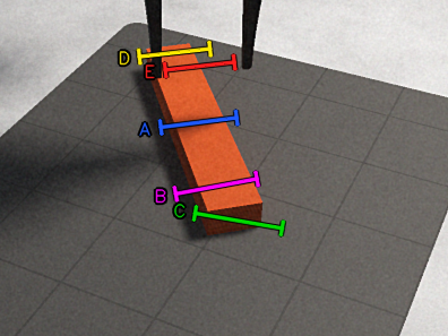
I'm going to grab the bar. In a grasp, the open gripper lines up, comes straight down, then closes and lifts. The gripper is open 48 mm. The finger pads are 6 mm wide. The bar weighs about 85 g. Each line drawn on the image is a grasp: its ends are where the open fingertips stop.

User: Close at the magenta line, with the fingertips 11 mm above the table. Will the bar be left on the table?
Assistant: No
